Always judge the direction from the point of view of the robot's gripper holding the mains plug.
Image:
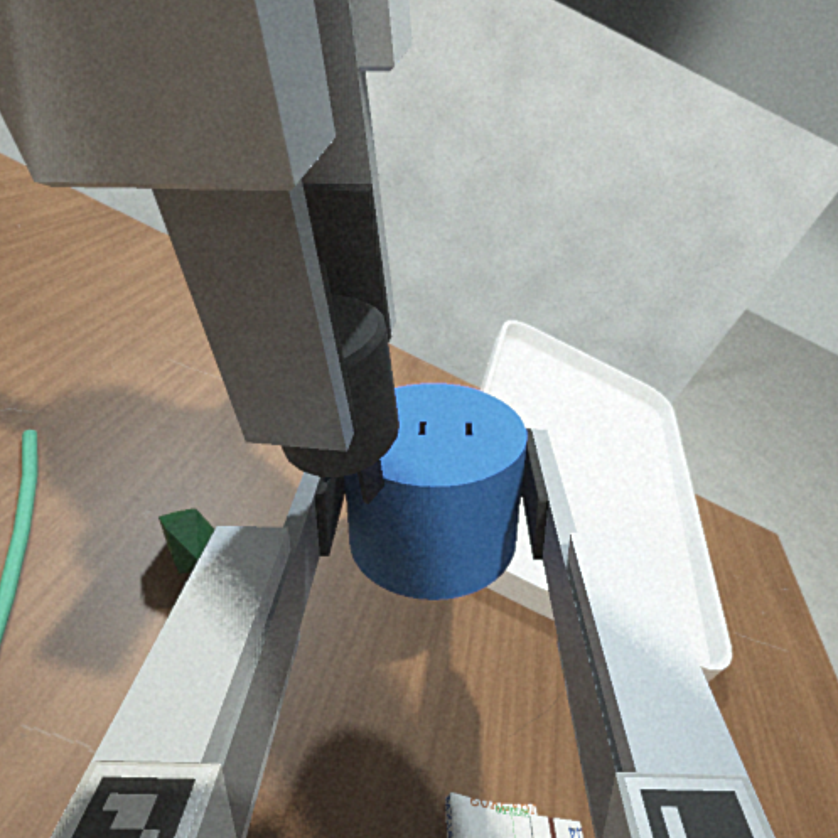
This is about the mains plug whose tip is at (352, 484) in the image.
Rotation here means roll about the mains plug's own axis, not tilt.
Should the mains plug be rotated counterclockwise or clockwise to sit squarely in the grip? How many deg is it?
23 deg counterclockwise
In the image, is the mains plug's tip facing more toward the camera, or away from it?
away
